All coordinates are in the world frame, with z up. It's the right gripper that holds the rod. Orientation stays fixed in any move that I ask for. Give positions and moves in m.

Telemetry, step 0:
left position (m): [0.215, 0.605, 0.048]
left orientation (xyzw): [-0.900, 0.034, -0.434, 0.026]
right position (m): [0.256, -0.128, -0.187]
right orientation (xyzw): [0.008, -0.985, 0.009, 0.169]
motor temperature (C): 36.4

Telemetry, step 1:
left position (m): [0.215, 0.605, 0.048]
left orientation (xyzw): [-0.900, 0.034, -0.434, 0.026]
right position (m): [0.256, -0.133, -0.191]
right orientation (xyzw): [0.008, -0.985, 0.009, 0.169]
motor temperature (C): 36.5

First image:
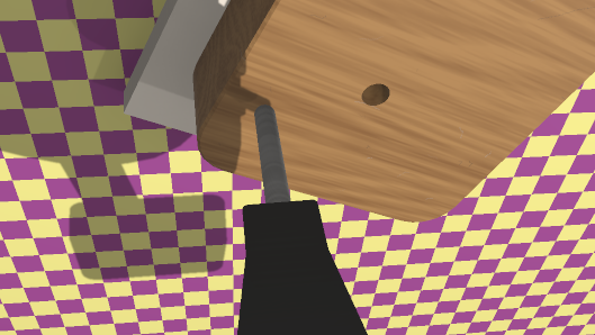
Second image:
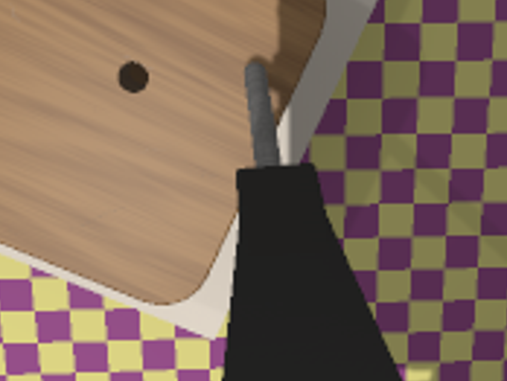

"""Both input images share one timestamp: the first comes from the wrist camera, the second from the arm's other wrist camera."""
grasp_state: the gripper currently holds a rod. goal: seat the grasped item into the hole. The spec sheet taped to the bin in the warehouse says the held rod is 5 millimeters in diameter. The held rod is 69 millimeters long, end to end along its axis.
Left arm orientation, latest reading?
[-0.900, 0.034, -0.434, 0.026]

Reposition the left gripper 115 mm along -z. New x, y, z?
[0.215, 0.605, -0.067]

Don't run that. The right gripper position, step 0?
[0.256, -0.128, -0.187]
